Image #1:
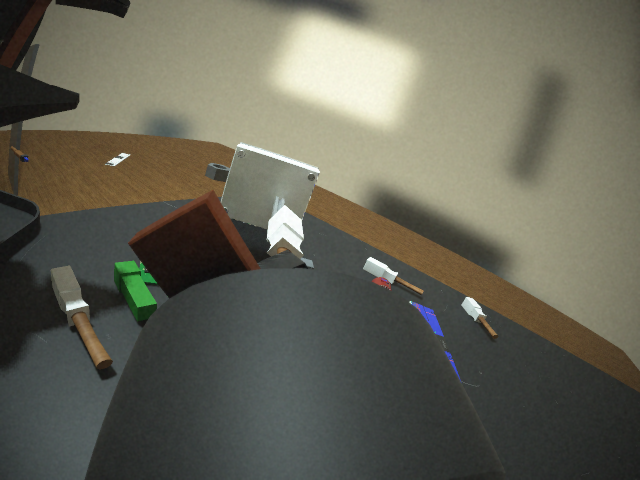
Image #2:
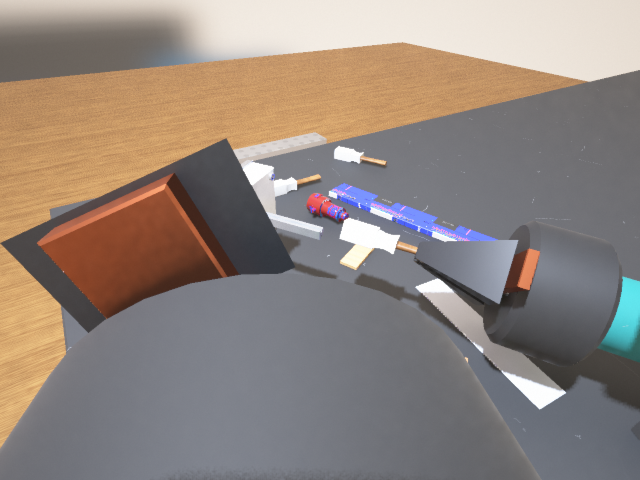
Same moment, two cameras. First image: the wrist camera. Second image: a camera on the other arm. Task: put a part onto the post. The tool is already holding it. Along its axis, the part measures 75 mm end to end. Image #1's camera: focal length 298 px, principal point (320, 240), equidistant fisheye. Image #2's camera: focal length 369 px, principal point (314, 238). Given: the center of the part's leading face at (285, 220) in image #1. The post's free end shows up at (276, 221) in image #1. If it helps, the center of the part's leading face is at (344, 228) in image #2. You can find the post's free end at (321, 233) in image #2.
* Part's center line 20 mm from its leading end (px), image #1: (285, 236)
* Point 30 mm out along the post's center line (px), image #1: (274, 239)
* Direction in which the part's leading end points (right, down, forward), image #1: [-0.11, -0.46, 0.88]
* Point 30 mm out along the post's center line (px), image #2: (359, 244)
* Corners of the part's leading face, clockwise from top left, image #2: (344, 220), (349, 217), (343, 236), (339, 239)
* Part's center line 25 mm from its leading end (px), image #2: (377, 238)
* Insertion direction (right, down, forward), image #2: [-0.91, -0.26, 0.33]
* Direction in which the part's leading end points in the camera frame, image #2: [-0.92, -0.30, 0.25]
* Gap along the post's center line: 16.3 mm
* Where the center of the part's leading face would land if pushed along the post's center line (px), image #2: (323, 222)
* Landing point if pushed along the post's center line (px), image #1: (285, 212)
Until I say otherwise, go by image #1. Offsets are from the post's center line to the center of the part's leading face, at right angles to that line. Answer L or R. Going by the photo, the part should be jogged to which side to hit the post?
L
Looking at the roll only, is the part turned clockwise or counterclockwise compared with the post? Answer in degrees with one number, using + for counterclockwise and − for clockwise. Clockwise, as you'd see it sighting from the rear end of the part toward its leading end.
-25
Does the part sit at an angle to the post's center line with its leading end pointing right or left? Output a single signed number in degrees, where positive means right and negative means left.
-1
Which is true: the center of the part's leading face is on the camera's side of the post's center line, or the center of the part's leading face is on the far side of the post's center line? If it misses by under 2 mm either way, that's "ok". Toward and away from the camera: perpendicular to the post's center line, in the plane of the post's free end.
Camera's side
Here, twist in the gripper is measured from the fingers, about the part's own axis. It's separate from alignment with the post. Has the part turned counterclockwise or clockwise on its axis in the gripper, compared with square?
Counterclockwise
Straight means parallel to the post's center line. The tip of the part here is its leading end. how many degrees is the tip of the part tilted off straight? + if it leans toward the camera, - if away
+5°
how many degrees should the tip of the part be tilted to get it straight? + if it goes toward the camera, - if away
-5°
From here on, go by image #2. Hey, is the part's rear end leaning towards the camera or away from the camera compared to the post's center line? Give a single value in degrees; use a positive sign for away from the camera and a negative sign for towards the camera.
5
